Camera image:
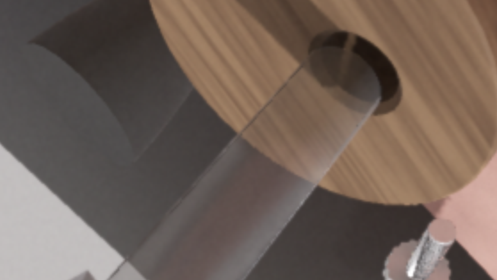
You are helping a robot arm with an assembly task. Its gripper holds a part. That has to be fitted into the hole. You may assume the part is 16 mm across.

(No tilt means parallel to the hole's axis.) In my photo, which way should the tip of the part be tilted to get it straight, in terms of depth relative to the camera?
Toward the camera

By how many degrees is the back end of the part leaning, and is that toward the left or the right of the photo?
1.5°, toward the right.

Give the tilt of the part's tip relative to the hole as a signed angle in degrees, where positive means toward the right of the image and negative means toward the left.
-1.5°

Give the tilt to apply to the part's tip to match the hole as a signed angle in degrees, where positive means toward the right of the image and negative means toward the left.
+1.5°

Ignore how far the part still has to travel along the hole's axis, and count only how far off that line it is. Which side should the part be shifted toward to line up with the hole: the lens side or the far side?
the lens side

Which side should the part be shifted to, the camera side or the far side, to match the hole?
The camera side, 1.8 mm.

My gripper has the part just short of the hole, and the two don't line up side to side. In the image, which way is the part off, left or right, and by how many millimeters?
Left, 0.7 mm
